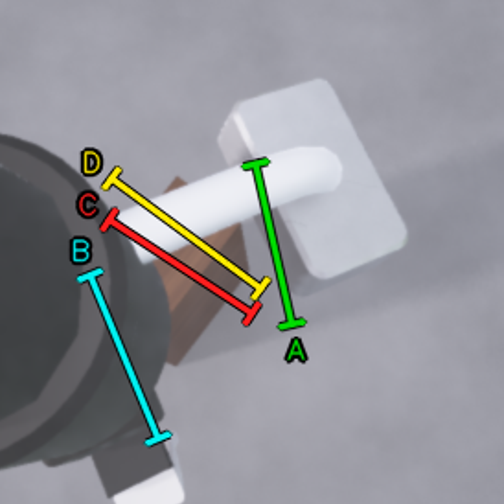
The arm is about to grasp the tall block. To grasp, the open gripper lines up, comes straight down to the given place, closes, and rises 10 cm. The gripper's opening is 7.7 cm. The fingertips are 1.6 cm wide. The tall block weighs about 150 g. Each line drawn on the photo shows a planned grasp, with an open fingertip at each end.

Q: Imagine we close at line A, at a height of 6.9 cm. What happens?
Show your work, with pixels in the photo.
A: Open fingertips: [255, 164] and [291, 324]
Way in: clear.
Between the pads: nothing. They close 0.5 cm to the side of it.
Answer: The fingers miss it, and close on air.
